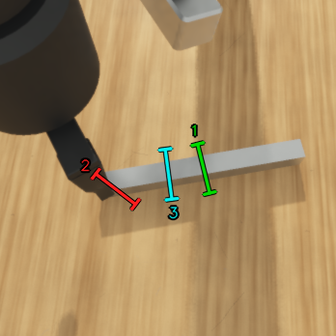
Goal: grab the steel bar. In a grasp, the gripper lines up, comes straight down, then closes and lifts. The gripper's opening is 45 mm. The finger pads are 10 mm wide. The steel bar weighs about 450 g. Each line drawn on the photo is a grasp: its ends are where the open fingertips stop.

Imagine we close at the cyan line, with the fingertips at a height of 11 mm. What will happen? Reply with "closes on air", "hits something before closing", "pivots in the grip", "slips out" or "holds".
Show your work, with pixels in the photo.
Open fingertips: (165, 149) and (171, 199)
Way in: clear.
The fingers overlap it by 9 mm from their tips.
Width at the pads: 16 mm
Once gripped, the pads press on it head-on.
Weight: about 450 g
Center of mass: (202, 168), 30 mm horizontally from the middle of where it's gripped
The pads can hold that.
Answer: holds
